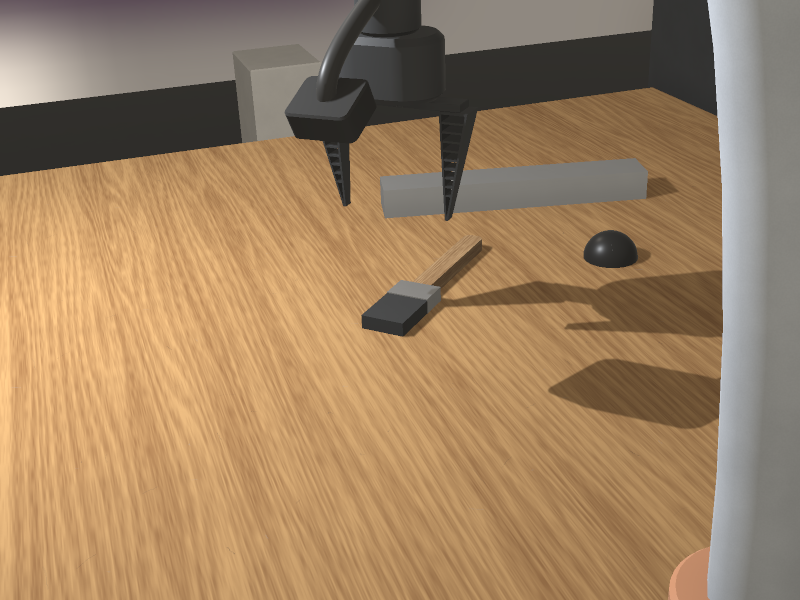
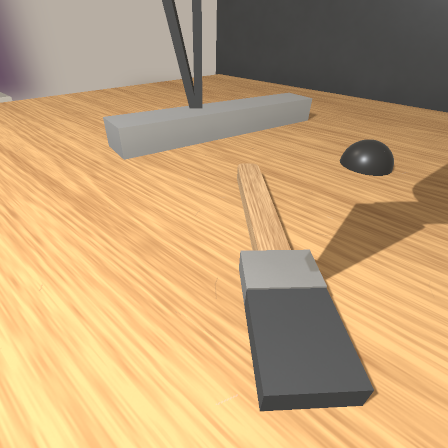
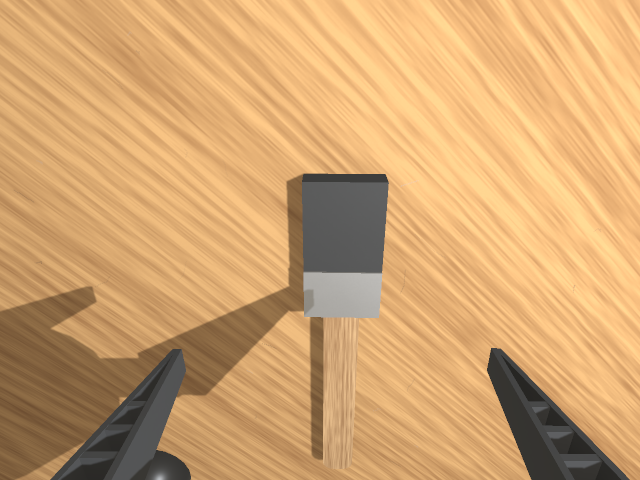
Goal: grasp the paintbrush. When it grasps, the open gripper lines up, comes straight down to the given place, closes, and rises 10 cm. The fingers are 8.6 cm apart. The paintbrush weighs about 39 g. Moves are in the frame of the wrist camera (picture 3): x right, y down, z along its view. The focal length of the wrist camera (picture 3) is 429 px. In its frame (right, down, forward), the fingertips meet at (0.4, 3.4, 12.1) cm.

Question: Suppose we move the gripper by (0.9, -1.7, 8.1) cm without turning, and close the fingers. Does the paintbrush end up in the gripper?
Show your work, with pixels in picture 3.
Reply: Open fingertips: (257, 277) and (439, 275)
Their height above the table: 1.6 cm
Way in: clear.
Between the pads: nothing. They close 0.3 cm short of it.
Answer: No.
